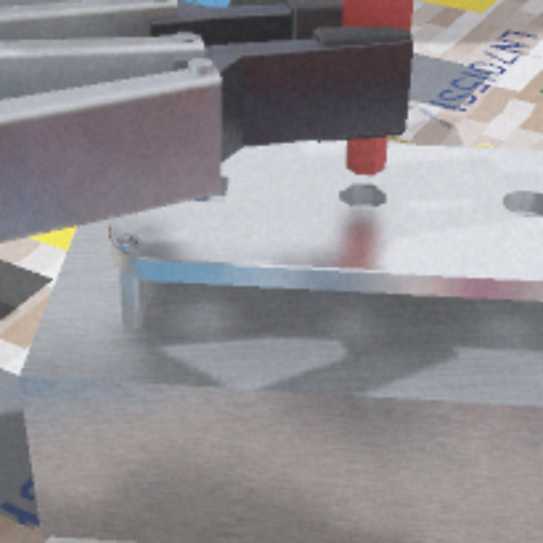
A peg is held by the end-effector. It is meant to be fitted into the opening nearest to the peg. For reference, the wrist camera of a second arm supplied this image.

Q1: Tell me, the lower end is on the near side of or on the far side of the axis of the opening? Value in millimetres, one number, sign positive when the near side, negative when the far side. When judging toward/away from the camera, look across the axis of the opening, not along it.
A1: -1.6
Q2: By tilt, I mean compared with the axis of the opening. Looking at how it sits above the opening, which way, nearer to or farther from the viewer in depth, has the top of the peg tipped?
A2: Toward the viewer
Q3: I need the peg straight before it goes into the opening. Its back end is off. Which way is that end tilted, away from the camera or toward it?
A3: Toward the camera.
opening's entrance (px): [363, 195]
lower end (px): [365, 163]
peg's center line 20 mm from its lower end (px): [371, 87]
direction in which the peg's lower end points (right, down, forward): [0.00, 0.73, 0.69]
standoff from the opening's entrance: 7.5 mm
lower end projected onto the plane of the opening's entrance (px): [363, 192]
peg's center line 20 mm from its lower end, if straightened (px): [371, 81]
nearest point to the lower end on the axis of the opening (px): [365, 166]
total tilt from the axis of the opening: 7°
